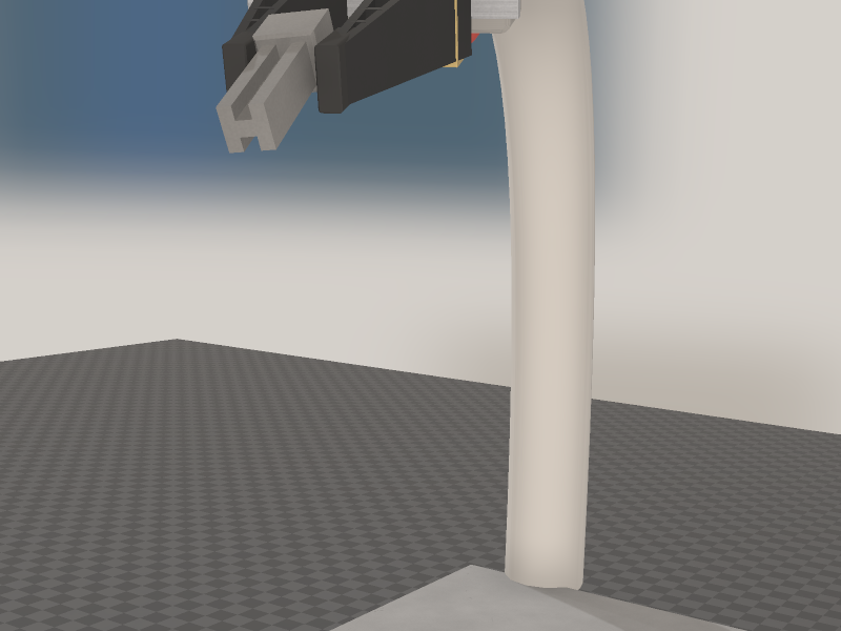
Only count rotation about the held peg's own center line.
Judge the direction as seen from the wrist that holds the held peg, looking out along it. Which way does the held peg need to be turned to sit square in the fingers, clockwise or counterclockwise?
Counterclockwise
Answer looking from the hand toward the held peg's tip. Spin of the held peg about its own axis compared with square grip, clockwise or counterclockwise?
Clockwise
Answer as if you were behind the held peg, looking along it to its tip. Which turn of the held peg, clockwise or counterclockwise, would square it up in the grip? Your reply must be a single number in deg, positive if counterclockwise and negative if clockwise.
6
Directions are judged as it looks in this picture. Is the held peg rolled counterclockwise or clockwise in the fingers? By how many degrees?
6 degrees counterclockwise
